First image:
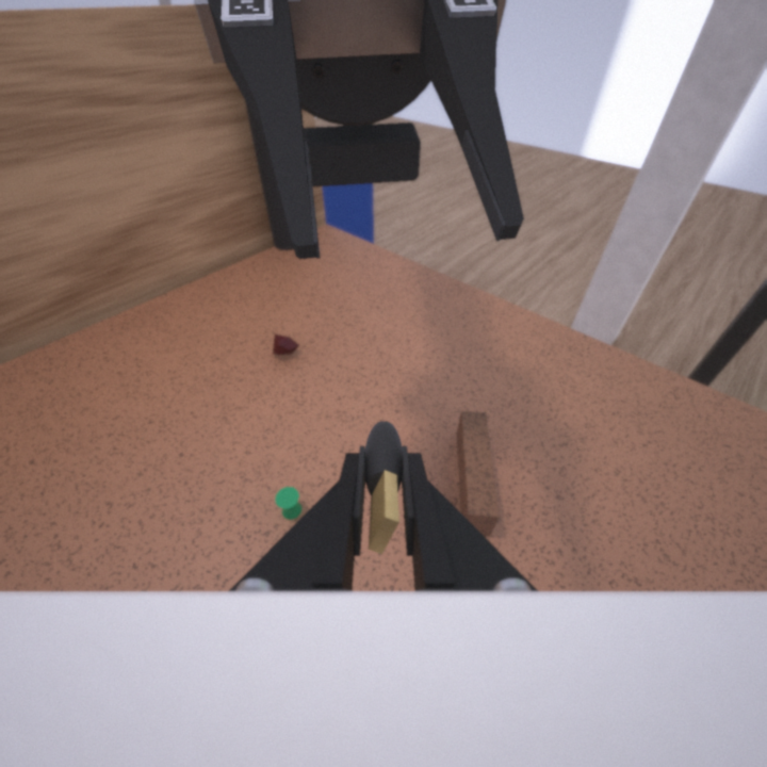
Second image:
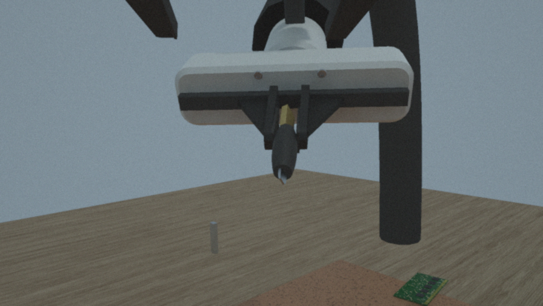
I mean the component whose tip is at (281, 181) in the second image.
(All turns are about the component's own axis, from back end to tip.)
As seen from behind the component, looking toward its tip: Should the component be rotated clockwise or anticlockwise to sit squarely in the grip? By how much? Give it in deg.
24° anticlockwise
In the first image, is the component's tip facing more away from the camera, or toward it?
Away
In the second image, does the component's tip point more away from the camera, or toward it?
Toward
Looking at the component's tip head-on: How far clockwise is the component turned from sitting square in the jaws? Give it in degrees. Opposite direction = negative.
-24
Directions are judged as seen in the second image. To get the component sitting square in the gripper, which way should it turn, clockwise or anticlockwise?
Clockwise
